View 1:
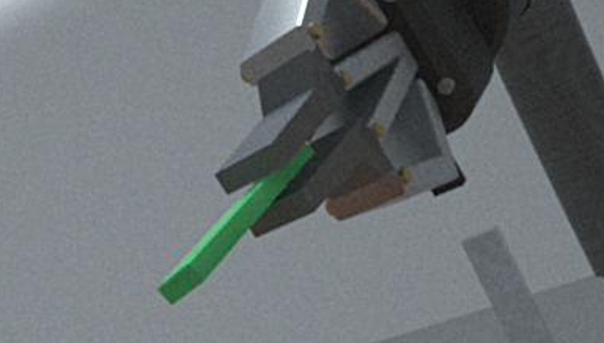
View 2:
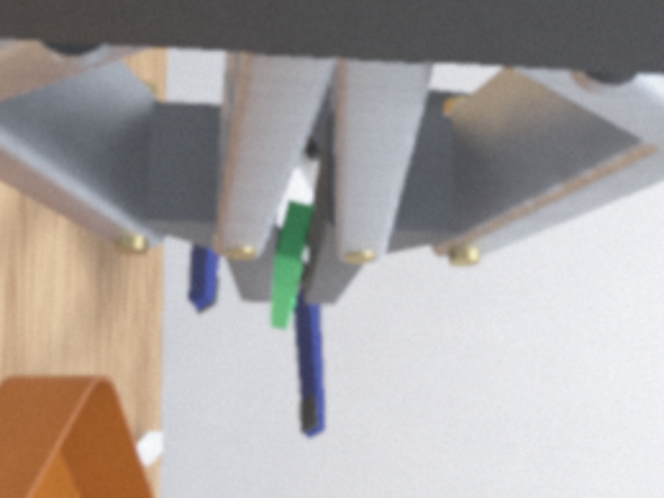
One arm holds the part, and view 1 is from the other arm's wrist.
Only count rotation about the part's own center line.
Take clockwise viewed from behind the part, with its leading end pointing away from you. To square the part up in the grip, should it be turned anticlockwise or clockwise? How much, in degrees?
anticlockwise, 11°

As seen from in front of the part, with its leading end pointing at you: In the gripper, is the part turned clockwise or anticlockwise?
anticlockwise

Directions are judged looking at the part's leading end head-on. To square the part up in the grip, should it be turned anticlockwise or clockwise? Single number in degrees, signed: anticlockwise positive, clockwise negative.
-11

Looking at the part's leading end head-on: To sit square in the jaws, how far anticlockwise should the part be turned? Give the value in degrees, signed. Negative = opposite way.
-11
